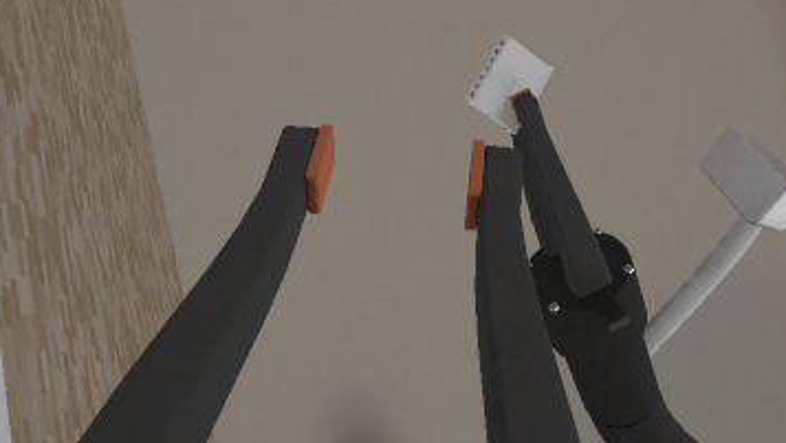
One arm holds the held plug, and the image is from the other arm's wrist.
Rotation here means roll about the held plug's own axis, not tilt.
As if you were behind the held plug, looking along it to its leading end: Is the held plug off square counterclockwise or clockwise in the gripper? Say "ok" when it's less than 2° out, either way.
Clockwise
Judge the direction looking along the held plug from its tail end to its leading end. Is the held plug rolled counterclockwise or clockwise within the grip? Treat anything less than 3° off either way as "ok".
Clockwise
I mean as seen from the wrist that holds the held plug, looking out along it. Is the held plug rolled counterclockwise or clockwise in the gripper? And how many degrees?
17.0° clockwise
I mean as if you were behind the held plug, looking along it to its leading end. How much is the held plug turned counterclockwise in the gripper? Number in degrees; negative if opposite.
-17.0
